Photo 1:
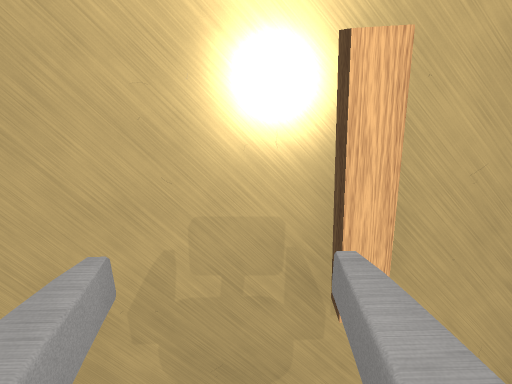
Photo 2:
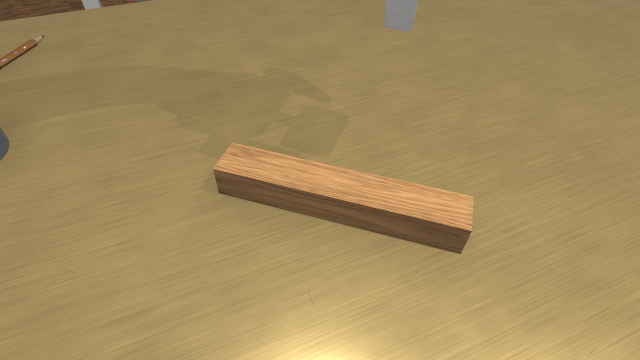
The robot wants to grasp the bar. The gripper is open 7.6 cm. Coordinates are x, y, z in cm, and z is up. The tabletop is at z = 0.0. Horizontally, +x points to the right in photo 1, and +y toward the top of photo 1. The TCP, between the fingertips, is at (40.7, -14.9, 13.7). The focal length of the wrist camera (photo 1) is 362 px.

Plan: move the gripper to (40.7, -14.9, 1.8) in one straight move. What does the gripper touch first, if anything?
Nothing
